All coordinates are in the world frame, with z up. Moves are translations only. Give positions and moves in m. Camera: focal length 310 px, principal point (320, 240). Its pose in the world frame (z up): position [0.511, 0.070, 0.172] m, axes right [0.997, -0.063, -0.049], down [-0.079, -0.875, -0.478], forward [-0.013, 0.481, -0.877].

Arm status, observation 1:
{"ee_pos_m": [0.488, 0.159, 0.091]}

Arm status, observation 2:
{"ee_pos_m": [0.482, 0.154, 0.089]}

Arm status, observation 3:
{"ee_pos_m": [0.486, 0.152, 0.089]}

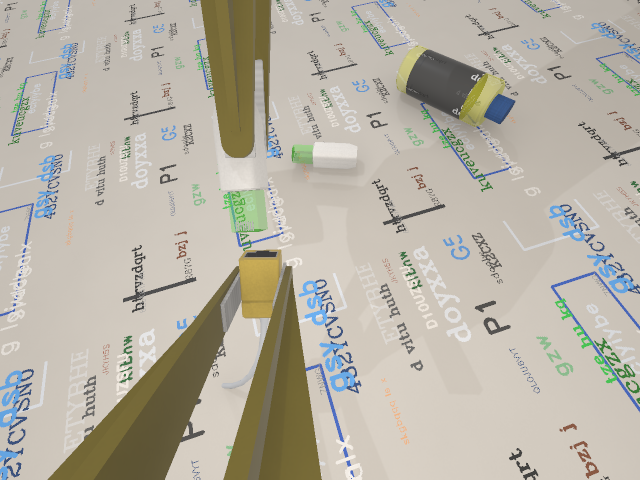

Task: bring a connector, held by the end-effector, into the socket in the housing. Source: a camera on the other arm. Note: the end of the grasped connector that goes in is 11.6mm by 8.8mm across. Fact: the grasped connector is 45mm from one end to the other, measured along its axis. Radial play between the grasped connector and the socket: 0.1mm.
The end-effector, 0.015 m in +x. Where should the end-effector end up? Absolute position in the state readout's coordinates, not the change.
[0.501, 0.152, 0.089]
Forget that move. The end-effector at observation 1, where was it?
[0.488, 0.159, 0.091]
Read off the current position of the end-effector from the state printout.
[0.486, 0.152, 0.089]
